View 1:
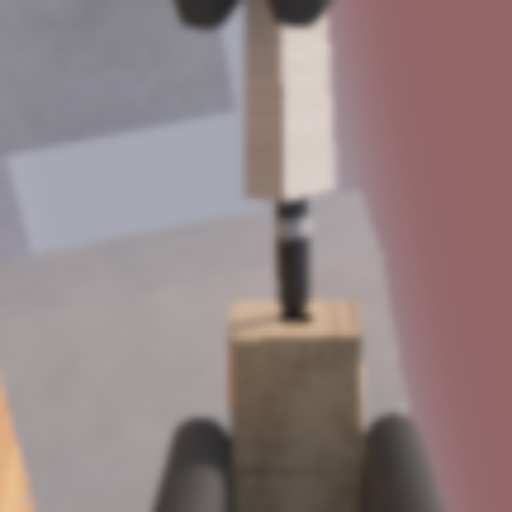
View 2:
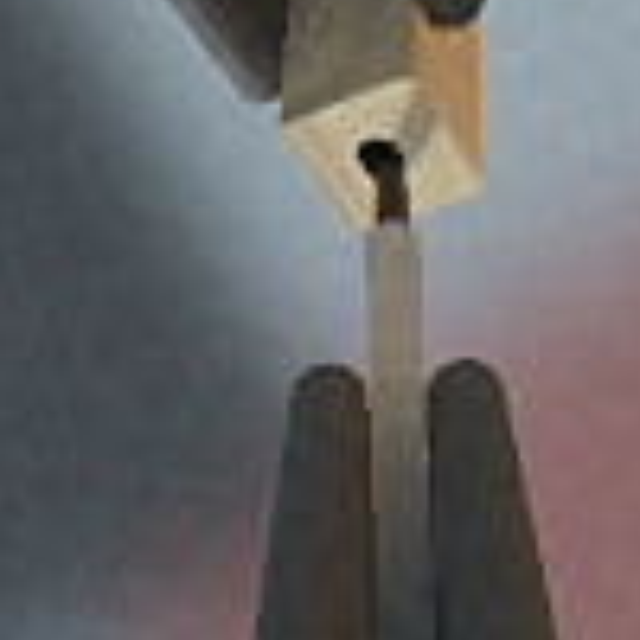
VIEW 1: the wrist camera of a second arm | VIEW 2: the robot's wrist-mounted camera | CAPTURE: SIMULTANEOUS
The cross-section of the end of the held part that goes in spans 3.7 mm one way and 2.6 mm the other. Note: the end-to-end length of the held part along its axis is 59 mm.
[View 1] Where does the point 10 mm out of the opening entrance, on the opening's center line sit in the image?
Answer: (293, 207)

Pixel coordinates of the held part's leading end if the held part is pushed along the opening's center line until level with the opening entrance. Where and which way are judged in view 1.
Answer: (294, 314)

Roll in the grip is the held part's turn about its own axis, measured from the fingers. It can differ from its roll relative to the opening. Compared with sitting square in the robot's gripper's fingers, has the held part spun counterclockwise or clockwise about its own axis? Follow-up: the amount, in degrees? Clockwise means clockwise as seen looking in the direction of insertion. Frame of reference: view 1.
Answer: Unclear from this view: probably between 22.0° clockwise and 16.0° counterclockwise. I'd look again from closer, or from another side.

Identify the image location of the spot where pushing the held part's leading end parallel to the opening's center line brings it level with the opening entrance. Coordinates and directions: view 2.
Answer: (390, 171)

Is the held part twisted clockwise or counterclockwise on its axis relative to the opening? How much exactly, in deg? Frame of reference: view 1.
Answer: Unclear from this view: somewhere between 34.0° clockwise and 4.0° counterclockwise. I'd look again from closer, or from another side.

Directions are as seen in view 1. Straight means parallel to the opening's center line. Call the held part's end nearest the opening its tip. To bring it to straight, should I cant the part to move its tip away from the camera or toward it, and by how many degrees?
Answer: Tip away from the camera, 3.6°

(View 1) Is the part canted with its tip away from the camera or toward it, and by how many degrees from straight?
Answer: Tip toward the camera, 3.6°

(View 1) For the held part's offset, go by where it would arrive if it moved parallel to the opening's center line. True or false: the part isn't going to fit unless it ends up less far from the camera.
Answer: True

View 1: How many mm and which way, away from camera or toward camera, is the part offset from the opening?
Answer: 1.4 mm away from the camera.

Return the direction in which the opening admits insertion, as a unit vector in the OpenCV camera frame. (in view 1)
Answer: [0.01, 0.99, 0.14]

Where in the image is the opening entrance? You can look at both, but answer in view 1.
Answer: (295, 318)

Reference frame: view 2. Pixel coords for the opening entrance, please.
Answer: (381, 159)

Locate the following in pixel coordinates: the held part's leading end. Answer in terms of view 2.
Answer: (390, 173)

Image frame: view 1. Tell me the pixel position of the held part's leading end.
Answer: (294, 312)

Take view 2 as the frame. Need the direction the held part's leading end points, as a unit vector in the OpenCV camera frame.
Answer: [-0.02, -0.64, 0.77]

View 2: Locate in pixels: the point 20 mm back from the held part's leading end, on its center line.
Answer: (396, 377)

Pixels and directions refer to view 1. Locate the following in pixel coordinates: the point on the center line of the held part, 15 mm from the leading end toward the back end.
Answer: (290, 144)

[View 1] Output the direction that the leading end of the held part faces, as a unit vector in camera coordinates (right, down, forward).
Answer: [0.02, 1.00, 0.08]
